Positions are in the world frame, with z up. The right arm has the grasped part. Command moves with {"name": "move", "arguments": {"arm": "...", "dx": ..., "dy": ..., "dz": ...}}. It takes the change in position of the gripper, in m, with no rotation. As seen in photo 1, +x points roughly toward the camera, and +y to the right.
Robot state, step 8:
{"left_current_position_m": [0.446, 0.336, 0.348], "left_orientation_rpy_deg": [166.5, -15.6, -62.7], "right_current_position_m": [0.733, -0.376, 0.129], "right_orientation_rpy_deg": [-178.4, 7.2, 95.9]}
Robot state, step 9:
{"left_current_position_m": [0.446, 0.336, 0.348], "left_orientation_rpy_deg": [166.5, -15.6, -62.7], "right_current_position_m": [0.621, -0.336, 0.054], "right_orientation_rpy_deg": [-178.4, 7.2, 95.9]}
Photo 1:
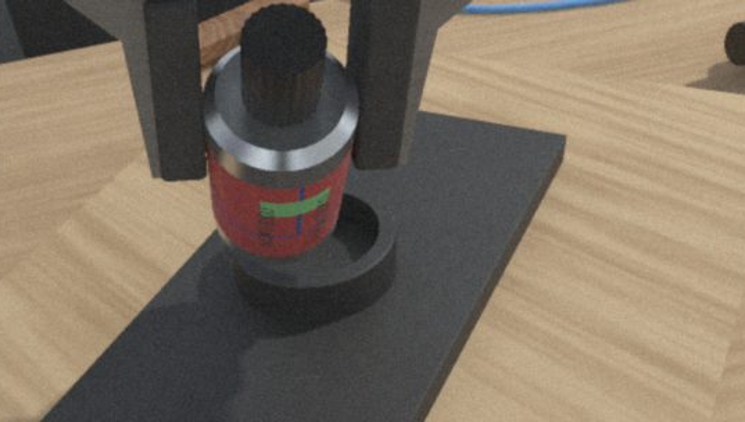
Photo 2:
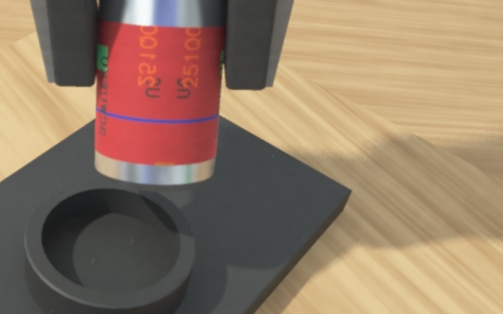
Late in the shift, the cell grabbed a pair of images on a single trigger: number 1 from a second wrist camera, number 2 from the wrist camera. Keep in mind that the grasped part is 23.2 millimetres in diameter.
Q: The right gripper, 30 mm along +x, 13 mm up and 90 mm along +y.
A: {"name": "move", "arguments": {"arm": "right", "dx": 0.030, "dy": 0.090, "dz": 0.013}}
